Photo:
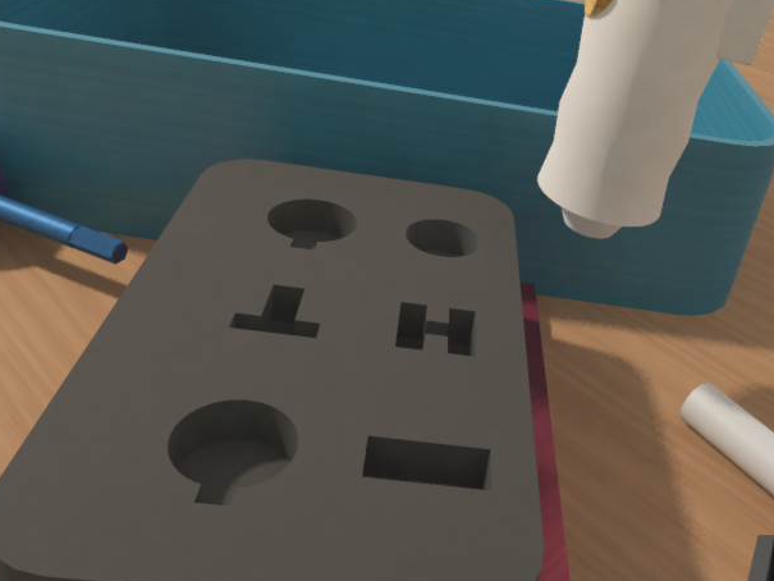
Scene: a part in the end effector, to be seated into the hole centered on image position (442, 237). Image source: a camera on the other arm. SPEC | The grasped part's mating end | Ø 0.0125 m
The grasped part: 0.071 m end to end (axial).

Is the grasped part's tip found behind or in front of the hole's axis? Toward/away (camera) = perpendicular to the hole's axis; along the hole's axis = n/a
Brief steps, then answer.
Tip at (588, 224), hole at (442, 237)
Gap along the axis ≈ 2.7 mm
Pushed straight in, it lands at (585, 237)
Its miss has a component of 28.5 px away from the viewer
Scale that way ≈ 2.67 px/mm
Offset = 28.5 / 2.67 = 10.7 mm
Final answer: behind
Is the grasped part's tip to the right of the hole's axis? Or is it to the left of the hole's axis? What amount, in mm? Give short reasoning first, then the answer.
Tip at (588, 224), hole at (442, 237)
Gap along the axis ≈ 2.7 mm
Pushed straight in, it lands at (585, 237)
Its miss has a component of 139.5 px to the right
Scale that way ≈ 5.67 px/mm
Offset = 139.5 / 5.67 = 24.6 mm
Final answer: right, 24.6 mm
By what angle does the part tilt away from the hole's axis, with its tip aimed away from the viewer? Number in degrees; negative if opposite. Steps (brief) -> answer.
Tip at (588, 224)
30 mm back along its center line: (642, 67)
If it were straight, that would be at (629, 64)
The difference has a component of 0.0 px away from the viewer
At about 1.75 px/mm, that's 0.0 / 1.75 = 0.0 mm
Its upper end leans asin(0.0 / 30) = 0° that way
Final answer: 0
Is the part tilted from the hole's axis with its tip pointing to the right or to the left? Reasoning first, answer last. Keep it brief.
Tip at (588, 224)
30 mm back along its center line: (642, 67)
If it were straight, that would be at (629, 64)
The difference has a component of 12.7 px to the right
At about 6.17 px/mm, that's 12.7 / 6.17 = 2.1 mm
Its upper end leans asin(2.1 / 30) = 4° that way, so its tip points to the left
Final answer: left
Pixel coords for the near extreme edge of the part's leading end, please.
(588, 236)
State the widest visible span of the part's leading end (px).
51 px
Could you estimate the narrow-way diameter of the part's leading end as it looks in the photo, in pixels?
22 px
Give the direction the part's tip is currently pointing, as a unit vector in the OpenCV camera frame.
[-0.23, 0.84, 0.49]
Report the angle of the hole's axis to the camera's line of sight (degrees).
61°
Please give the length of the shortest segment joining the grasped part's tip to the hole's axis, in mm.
26.8 mm
